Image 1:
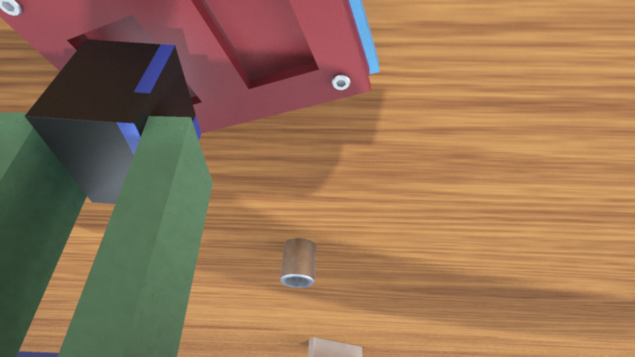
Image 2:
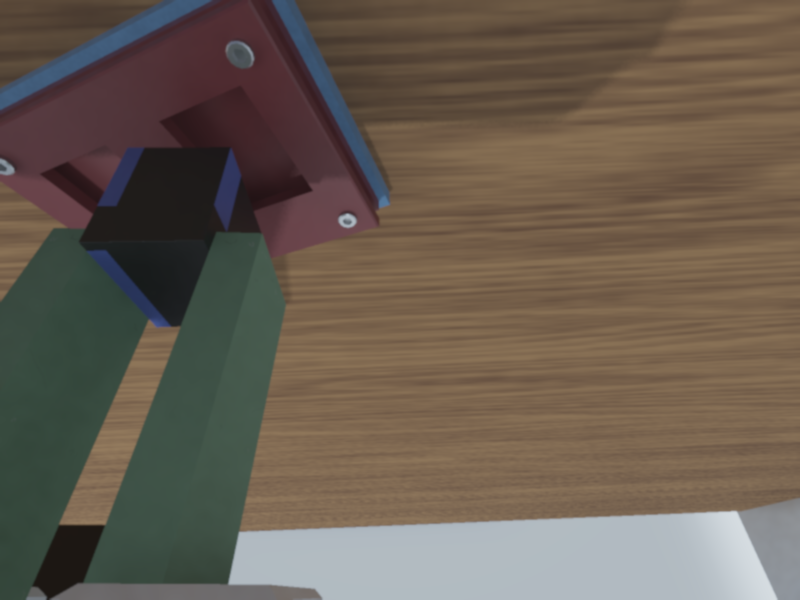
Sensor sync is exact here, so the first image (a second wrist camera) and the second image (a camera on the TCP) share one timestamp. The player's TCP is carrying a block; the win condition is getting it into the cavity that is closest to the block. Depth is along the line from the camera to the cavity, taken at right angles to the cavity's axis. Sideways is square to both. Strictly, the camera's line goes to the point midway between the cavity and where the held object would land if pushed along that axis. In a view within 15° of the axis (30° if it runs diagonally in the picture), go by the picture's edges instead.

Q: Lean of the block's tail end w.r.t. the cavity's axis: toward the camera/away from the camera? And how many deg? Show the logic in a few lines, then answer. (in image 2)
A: If it were straight, the block would be seen about 45° from end-on
It's seen about 46° from end-on
Its tail end leans 46 - 45 = 1° away from the camera, so its leading end points toward the camera
Final answer: Away, 1°
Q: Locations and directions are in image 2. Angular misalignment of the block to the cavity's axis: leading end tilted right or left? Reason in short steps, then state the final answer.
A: Leading end at [204, 199]
20 mm back along its center line: [177, 286]
If it were straight, that would be at [173, 284]
The difference has a component of 4.3 px right
At about 7.16 px/mm, that's 4.3 / 7.16 = 0.6 mm
Its tail end leans asin(0.6 / 20) = 2° that way, so its leading end points left
Final answer: Left
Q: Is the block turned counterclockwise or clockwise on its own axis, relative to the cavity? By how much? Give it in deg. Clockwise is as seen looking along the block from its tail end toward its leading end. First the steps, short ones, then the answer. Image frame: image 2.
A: Across its leading end, its midline runs from [159, 200] to [249, 199]
Matched to the cavity, that would run from [170, 212] to [241, 186]
So it's rolled about 22° clockwise
Final answer: Clockwise, 22°
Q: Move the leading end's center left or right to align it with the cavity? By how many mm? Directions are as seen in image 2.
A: Right, 3.9 mm
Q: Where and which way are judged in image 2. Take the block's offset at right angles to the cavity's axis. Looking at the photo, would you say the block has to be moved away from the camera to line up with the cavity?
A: No
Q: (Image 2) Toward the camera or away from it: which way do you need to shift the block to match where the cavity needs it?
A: Toward
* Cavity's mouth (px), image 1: [139, 73]
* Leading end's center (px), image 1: [150, 91]
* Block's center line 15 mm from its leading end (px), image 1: [122, 144]
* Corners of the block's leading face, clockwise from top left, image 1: [85, 39], [175, 44], [201, 133], [130, 128]
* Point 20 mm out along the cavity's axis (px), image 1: [105, 139]
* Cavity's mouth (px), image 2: [242, 159]
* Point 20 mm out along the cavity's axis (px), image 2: [219, 232]
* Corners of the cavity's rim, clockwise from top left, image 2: [158, 121], [240, 85], [313, 190], [244, 214]
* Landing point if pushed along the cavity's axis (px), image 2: [215, 170]
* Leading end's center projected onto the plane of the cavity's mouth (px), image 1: [162, 65]
